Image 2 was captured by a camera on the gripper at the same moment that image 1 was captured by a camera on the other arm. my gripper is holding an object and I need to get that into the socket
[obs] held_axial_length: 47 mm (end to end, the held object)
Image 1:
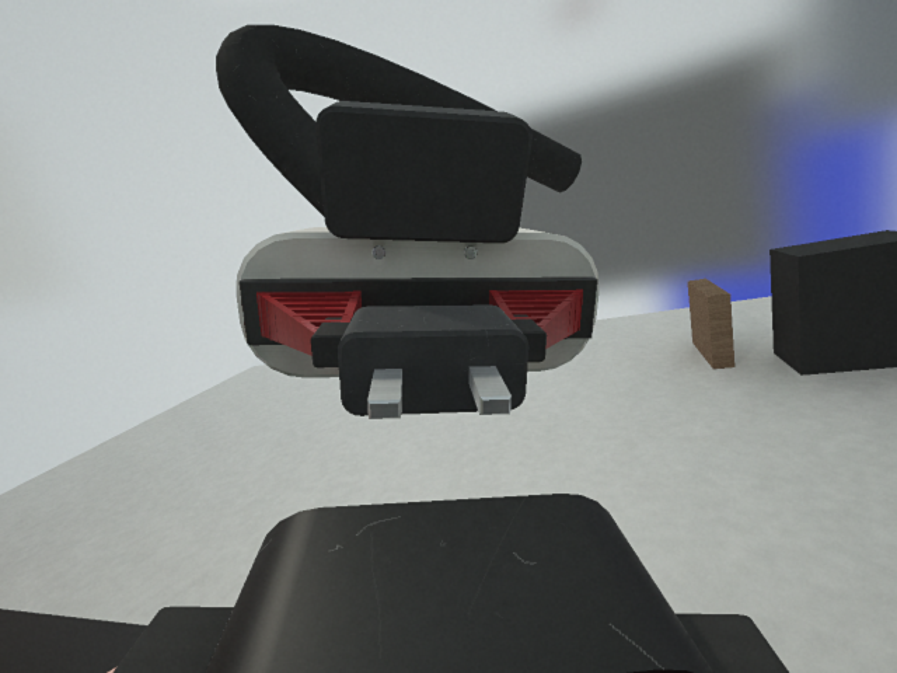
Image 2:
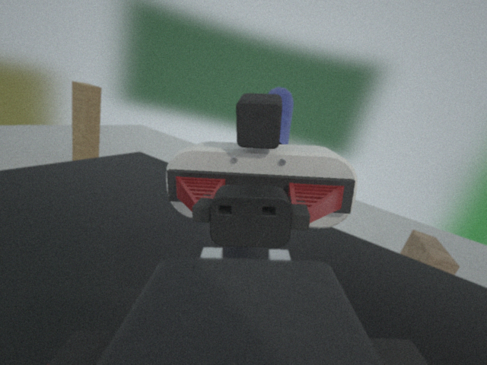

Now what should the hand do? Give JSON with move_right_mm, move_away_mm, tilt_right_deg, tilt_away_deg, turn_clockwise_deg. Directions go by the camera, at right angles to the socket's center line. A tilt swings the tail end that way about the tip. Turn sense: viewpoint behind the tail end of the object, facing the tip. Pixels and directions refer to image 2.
{"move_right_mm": 0.0, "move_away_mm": 0.0, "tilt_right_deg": 0, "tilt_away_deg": 0, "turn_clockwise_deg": 0}
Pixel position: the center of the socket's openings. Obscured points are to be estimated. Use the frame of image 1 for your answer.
(462, 549)
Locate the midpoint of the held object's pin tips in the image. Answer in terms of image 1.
(440, 408)
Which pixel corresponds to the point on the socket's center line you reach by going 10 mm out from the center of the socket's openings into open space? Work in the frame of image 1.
(453, 494)
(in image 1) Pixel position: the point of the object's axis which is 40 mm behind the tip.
(431, 346)
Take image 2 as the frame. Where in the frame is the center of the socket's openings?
(246, 210)
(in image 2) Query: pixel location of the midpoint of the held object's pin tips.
(245, 253)
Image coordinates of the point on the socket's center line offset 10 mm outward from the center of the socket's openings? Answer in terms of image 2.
(246, 219)
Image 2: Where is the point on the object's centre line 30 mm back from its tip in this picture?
(243, 331)
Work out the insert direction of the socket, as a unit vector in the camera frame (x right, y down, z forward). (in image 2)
[0.01, -0.27, 0.96]
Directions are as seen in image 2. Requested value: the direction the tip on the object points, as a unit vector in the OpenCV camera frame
[0.01, -0.27, 0.96]
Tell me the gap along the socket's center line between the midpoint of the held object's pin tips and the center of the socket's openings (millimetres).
36.5 mm
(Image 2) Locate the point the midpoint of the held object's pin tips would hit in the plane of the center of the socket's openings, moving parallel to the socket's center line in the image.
(246, 210)
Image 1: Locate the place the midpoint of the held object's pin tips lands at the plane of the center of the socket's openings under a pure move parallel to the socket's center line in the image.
(462, 549)
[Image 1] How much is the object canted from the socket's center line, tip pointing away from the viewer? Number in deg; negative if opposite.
0
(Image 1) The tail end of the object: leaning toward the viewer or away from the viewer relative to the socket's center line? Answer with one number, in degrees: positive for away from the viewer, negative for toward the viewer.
0
